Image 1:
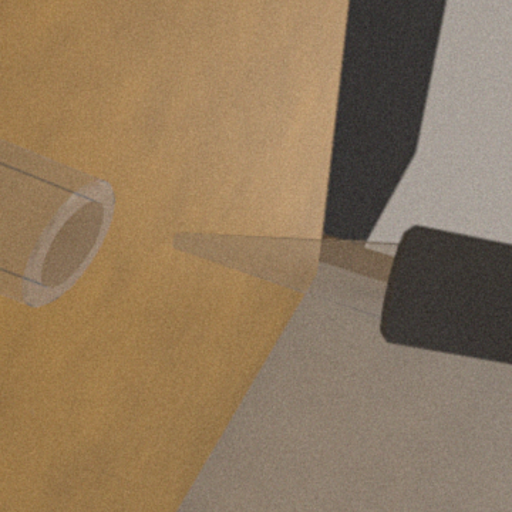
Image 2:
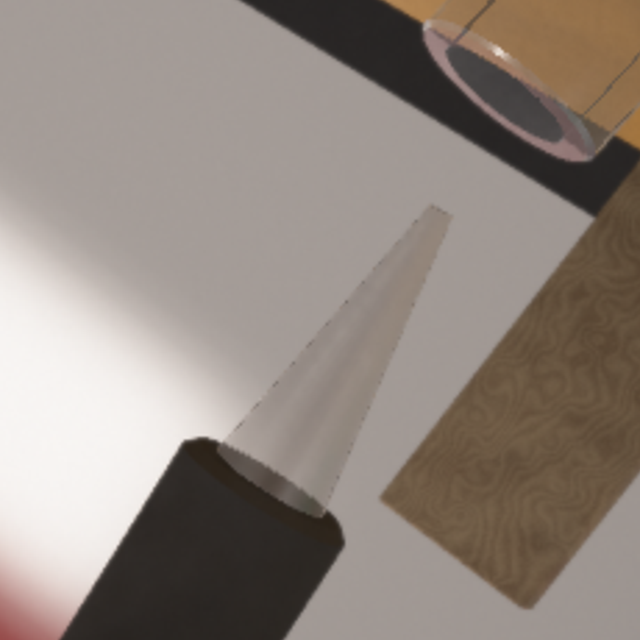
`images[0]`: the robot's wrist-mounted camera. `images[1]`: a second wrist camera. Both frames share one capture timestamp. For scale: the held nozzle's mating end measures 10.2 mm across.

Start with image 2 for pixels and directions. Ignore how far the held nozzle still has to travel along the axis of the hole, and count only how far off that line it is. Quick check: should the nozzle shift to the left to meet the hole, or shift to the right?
It should shift to the left.
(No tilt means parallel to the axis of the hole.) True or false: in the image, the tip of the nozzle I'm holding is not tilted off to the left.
False
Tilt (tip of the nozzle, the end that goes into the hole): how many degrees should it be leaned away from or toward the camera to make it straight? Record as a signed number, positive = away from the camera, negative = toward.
7°
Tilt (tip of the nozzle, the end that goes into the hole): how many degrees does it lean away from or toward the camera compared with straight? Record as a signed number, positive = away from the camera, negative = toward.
-7°
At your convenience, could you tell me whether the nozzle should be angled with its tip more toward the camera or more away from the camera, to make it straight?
Away
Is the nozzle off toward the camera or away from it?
away
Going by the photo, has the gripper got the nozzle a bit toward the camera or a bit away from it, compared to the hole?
A bit away from the camera, 4 mm.
